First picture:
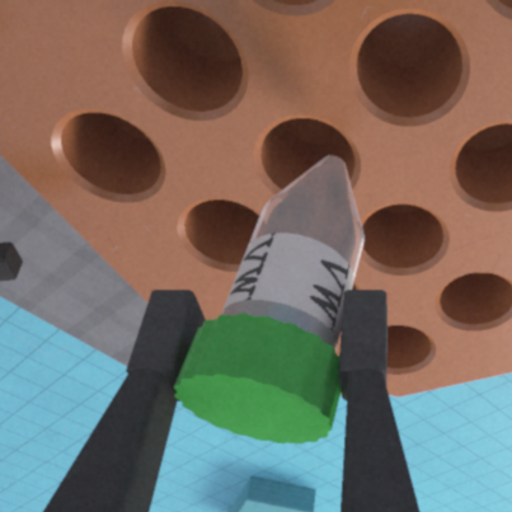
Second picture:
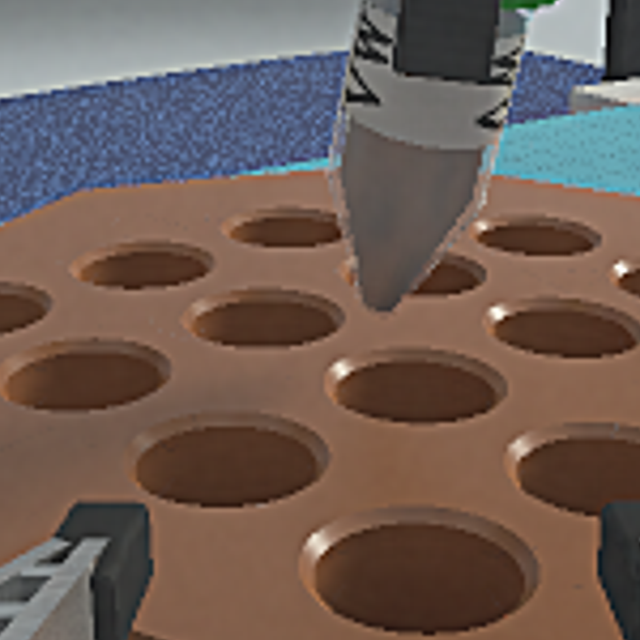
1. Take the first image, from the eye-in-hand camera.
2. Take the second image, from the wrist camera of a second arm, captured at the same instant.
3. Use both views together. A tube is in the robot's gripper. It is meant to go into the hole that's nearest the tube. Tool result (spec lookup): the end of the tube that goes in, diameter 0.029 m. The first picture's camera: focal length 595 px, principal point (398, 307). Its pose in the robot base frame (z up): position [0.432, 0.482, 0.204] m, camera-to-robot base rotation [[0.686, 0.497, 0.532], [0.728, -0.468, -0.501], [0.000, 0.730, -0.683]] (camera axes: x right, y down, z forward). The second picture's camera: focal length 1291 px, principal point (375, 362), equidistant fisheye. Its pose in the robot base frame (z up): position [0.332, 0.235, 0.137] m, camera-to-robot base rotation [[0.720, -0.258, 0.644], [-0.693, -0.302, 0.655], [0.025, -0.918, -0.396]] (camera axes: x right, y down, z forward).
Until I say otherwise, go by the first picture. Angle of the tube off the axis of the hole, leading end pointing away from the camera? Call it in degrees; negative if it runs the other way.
-11.3
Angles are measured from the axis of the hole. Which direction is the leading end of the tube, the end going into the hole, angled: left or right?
right
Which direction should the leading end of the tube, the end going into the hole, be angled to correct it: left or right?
left
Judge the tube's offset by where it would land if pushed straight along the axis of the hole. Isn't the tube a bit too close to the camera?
Yes
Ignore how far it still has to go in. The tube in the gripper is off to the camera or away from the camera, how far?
To the camera, 9.2 mm.
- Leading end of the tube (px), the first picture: (334, 164)
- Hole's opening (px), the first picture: (307, 164)
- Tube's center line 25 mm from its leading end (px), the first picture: (313, 226)
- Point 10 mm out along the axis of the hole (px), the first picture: (304, 182)
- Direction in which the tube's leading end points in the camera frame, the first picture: [0.16, -0.82, 0.55]
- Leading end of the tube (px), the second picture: (378, 307)
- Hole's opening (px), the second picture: (415, 383)
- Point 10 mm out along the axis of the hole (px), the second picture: (417, 333)
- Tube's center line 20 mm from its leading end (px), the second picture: (398, 214)
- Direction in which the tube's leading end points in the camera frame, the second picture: [-0.19, 0.82, 0.53]
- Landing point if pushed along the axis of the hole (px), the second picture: (376, 361)
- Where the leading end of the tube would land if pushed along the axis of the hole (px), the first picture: (336, 144)
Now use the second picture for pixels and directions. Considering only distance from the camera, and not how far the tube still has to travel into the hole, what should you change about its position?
Move it closer to the camera
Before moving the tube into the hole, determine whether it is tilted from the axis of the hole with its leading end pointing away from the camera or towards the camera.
Away
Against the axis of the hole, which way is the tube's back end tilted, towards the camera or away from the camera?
Towards
